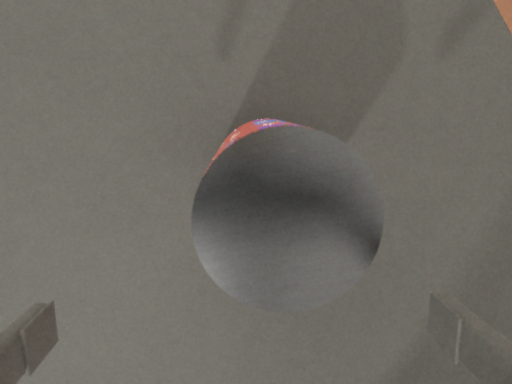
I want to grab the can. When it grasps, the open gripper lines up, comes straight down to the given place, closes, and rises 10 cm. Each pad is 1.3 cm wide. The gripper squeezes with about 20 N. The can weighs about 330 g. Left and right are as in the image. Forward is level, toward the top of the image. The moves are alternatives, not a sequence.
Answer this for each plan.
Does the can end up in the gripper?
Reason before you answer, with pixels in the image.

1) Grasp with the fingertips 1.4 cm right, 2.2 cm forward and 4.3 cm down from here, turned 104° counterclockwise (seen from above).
Open fingertips: (243, 65) and (310, 333)
Their height above the table: 10.2 cm
Way in: clear.
The fingers overlap it by 2.0 cm from their tips.
Width at the pads: 6.5 cm
Once gripped, the pads press on it head-on.
Weight: about 330 g
Center of mass: (274, 189), 0.1 cm horizontally from the middle of where it's gripped
The pads can hold that.
Answer: Yes

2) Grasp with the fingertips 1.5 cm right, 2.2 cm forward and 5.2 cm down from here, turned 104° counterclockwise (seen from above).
Open fingertips: (246, 70) and (309, 322)
Their height above the table: 9.2 cm
Way in: clear.
The fingers overlap it by 3.0 cm from their tips.
Width at the pads: 6.5 cm
Once gripped, the pads press on it head-on.
Weight: about 330 g
Center of mass: (274, 189), 0.0 cm horizontally from the middle of where it's gripped
The pads can hold that.
Answer: Yes
